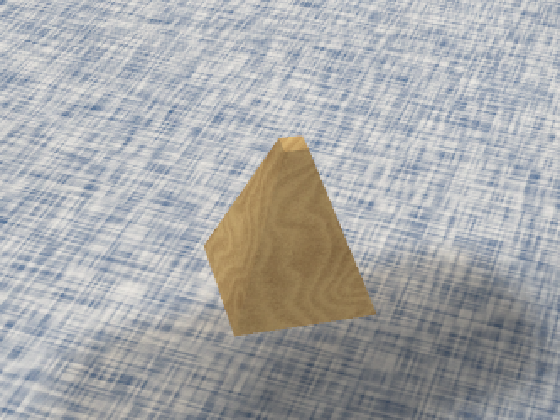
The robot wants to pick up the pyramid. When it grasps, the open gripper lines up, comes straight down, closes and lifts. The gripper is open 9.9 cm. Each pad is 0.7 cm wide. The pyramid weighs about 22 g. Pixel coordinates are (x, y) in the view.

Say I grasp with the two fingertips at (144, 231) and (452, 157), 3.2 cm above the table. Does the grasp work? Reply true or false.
true
